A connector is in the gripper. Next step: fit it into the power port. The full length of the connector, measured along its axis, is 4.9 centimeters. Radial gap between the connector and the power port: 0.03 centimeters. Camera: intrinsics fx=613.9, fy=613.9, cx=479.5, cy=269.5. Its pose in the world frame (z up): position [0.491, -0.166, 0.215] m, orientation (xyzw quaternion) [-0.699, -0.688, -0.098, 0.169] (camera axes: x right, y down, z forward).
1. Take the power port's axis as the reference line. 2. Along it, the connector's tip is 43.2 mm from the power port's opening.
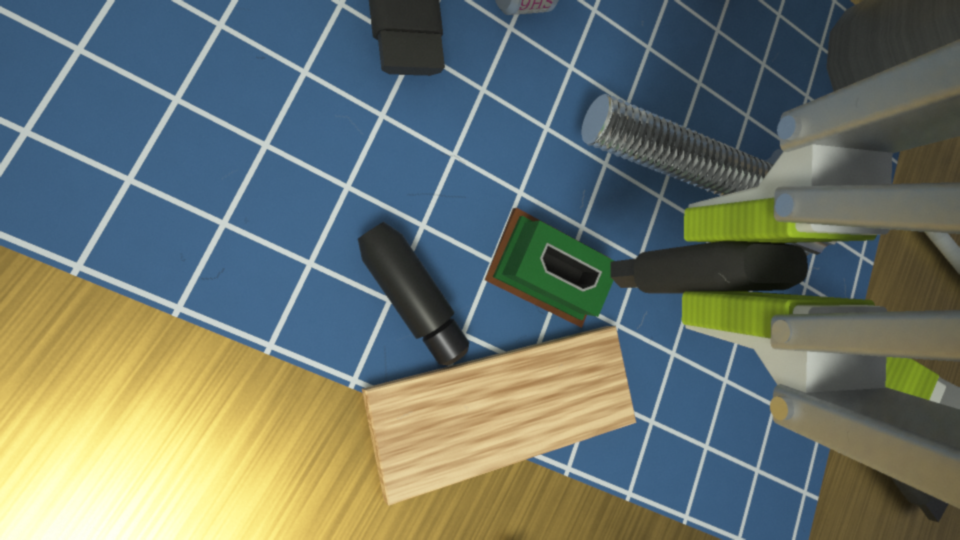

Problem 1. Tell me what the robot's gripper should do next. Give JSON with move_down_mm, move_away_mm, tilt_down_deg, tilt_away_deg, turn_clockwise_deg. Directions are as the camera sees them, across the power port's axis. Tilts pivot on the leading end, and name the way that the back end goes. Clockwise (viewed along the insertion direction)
{"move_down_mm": -0.9, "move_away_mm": -2.3, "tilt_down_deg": 5, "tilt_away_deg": -3, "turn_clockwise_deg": 24}
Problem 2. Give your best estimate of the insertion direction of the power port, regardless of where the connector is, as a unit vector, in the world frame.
[-0.12, 0.05, -0.99]
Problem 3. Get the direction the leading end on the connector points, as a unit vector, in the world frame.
[-0.04, 0.00, -1.00]
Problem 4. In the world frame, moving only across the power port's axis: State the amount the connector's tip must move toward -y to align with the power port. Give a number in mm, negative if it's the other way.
2
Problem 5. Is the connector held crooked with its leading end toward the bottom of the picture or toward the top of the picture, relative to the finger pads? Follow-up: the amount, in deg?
down, 5°
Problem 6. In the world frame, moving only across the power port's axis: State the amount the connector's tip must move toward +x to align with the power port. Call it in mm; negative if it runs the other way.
-1
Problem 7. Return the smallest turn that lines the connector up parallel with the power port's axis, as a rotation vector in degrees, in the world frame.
[3, 4, 0]
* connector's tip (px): (642, 275)
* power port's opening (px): (569, 269)
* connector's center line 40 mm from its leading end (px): (744, 266)
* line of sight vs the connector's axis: 37°
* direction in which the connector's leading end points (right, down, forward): [-0.37, 0.06, 0.93]
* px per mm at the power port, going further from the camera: 2.5
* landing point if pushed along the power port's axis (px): (575, 272)
